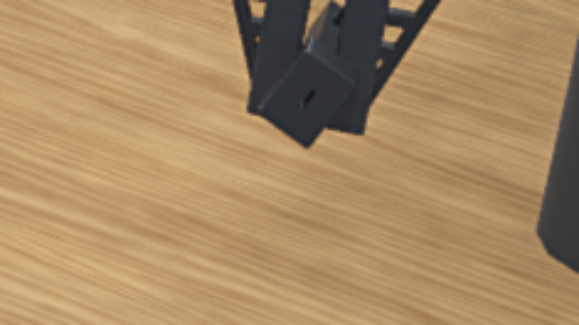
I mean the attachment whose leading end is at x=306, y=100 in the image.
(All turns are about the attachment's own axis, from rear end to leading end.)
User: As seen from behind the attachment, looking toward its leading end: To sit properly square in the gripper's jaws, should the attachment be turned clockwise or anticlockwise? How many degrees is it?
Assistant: 26° clockwise
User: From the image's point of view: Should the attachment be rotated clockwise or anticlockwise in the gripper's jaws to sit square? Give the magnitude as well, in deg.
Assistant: 26° anticlockwise
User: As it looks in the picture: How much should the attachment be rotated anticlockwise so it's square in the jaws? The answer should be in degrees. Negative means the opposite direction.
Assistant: 26
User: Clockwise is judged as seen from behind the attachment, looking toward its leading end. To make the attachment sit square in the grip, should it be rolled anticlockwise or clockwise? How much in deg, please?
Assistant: 26° clockwise
